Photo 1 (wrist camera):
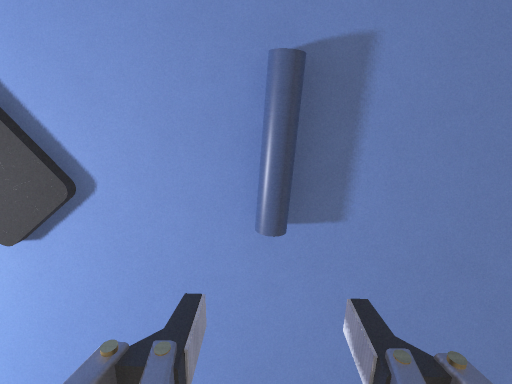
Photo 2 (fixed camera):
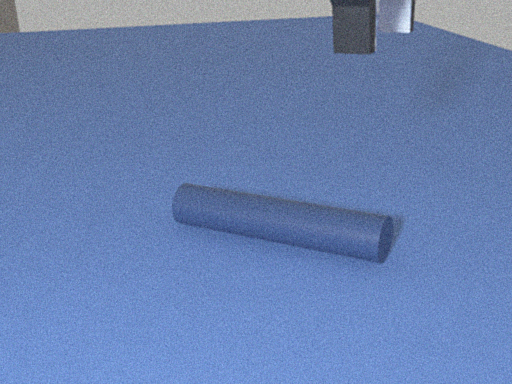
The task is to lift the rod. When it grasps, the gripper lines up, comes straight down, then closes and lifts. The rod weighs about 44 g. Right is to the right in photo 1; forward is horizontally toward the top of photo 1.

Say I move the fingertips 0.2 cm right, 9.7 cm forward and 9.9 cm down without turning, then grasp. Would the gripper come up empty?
No.
